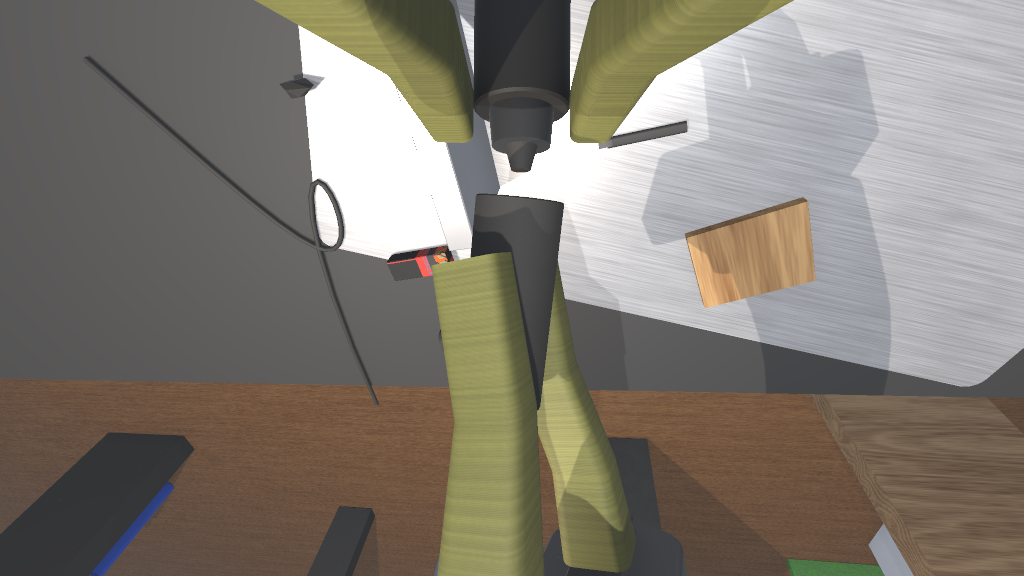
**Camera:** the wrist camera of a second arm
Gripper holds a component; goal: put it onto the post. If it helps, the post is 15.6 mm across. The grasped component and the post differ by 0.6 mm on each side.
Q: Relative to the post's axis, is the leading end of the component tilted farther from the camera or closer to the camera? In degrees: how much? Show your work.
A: If it were straight, the component would be seen about 79° from end-on
It's seen about 87° from end-on
Its rear end leans 87 - 79 = 8° farther from the camera, so its leading end points closer to the camera
So: 8° closer
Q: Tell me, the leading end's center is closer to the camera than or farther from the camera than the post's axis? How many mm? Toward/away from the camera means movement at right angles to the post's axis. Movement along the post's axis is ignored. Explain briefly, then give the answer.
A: Leading end at (520, 198), post at (520, 170)
Gap along the axis ≈ 8.9 mm
Pushed straight on, it lands at (520, 157)
Its miss has a component of 12.5 px closer to the camera
Scale that way ≈ 1.21 px/mm
Offset = 12.5 / 1.21 = 10.3 mm
So: 10.3 mm closer
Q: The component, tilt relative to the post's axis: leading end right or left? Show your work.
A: Leading end at (520, 198)
10 mm back along its center line: (515, 245)
If it were straight, that would be at (519, 245)
The difference has a component of 4.4 px left
At about 4.6 px/mm, that's 4.4 / 4.6 = 1.0 mm
Its rear end leans asin(1.0 / 10) = 6° that way, so its leading end points right
So: Right
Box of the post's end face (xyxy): [511, 167, 530, 172]
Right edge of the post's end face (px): (530, 170)
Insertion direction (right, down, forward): [0.01, -1.00, -0.01]
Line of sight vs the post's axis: 75°
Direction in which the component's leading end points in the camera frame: [0.10, -0.98, -0.15]
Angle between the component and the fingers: 17°
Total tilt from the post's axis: 10°
